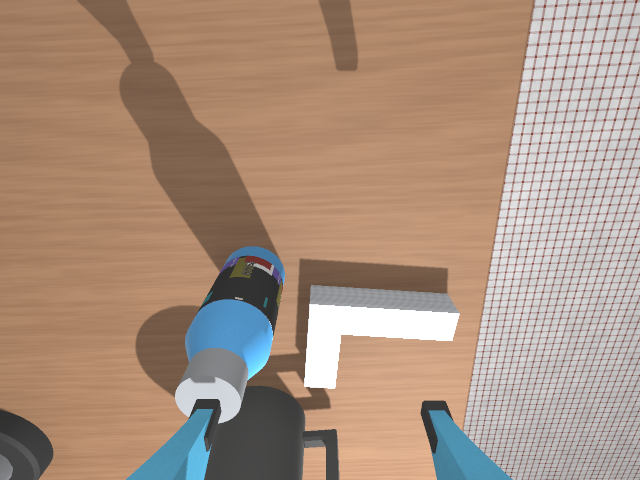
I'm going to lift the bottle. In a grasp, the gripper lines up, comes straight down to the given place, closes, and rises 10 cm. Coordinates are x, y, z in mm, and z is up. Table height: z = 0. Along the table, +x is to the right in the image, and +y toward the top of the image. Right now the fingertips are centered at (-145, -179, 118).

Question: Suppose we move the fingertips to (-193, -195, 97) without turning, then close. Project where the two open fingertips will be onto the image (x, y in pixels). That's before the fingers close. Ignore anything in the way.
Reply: (135, 392) and (304, 393)

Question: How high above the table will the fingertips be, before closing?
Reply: 97 mm

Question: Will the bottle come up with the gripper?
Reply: Yes

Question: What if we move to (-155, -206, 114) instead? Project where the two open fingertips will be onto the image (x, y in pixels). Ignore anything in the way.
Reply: (208, 442) and (389, 443)

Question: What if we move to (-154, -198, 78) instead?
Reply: (228, 367) and (380, 368)

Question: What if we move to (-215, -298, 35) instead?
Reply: (176, 427) and (281, 428)

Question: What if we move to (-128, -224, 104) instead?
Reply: (274, 449) and (438, 450)

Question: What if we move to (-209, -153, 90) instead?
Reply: (88, 308) and (267, 309)

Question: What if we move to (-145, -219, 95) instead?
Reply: (242, 424) and (399, 425)

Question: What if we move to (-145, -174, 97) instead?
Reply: (232, 357) and (409, 358)

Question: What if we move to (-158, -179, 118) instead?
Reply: (188, 405) and (388, 406)
